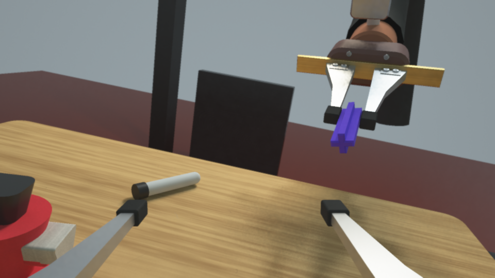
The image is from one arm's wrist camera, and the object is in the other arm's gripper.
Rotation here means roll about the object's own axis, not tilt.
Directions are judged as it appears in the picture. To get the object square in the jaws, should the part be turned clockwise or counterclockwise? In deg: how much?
clockwise, 12°

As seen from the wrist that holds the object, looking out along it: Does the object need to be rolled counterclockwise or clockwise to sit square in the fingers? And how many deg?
counterclockwise, 12°

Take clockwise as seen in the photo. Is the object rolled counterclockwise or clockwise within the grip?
counterclockwise

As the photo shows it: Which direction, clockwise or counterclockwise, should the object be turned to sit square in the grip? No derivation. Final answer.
clockwise
